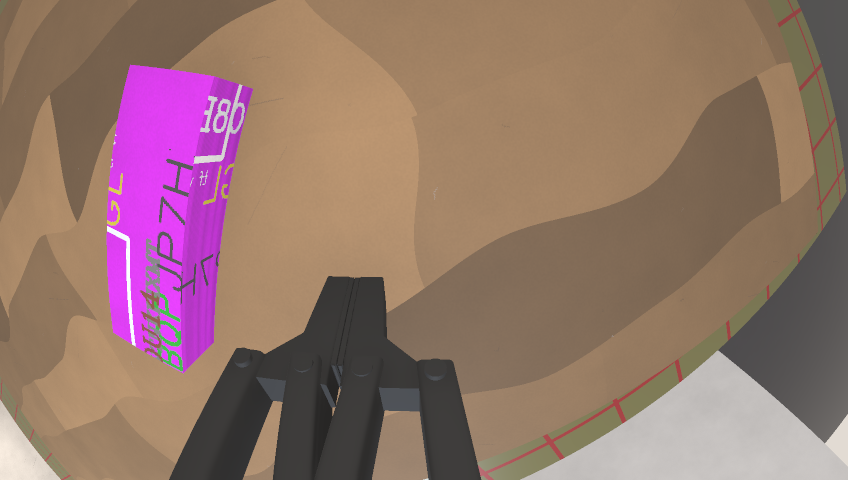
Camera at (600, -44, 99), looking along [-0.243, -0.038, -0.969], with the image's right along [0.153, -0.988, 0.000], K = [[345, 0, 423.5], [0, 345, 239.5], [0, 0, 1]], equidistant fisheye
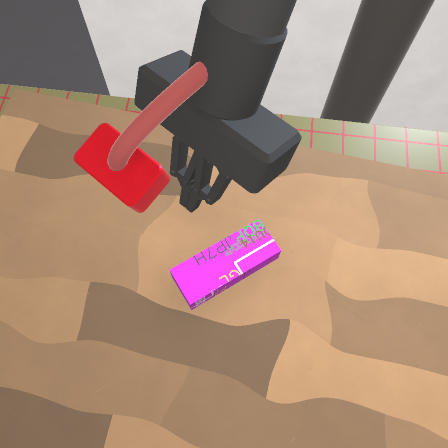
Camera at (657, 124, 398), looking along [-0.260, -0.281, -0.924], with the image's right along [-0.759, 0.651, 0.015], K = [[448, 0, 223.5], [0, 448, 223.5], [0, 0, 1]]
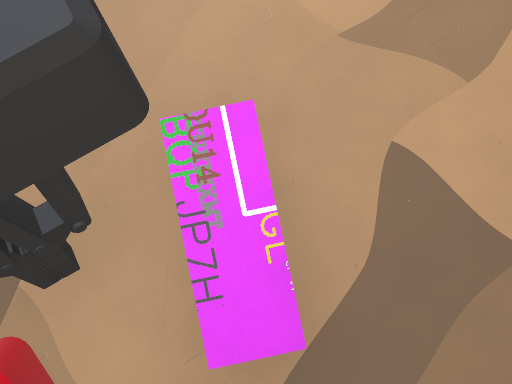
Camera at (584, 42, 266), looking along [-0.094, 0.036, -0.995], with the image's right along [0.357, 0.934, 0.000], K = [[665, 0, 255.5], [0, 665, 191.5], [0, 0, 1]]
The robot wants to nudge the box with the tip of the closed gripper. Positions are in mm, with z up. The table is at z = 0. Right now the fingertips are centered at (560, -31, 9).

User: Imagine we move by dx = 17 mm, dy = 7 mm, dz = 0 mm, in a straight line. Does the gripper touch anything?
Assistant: No.

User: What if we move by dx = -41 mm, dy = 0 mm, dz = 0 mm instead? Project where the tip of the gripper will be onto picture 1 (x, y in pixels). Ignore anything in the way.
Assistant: (349, 398)

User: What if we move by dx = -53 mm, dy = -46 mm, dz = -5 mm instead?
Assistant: (472, 428)
